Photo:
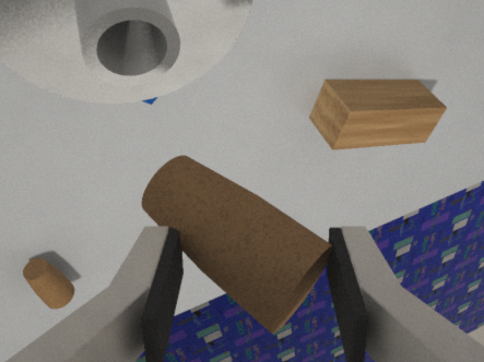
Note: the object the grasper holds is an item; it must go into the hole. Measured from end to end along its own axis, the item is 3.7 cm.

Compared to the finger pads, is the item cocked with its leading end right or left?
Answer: left
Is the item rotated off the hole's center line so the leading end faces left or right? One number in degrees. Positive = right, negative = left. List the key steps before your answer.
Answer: Leading end at [167, 184]
30 mm back along its center line: [274, 266]
If it were straight, that would be at [200, 311]
The difference has a component of 85.0 px right
At about 5.23 px/mm, that's 85.0 / 5.23 = 16.3 mm
Its tail end leans asin(16.3 / 30) = 33° that way, so its leading end points left
Answer: -33
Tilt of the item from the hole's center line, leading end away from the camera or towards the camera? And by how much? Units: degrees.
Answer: towards, 4 degrees
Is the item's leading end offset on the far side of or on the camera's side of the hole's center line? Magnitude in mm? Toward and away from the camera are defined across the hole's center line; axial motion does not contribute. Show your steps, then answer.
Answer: Leading end at [167, 184], hole at [132, 49]
Gap along the axis ≈ 48.4 mm
Pushed straight in, it lands at [132, 49]
Its miss has a component of 0.1 px away from the camera
Scale that way ≈ 2.86 px/mm
Offset = 0.1 / 2.86 = 0.0 mm
Answer: 0.0 mm
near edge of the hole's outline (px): [125, 20]
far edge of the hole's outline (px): [139, 74]
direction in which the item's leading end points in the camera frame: [-0.77, -0.52, 0.37]
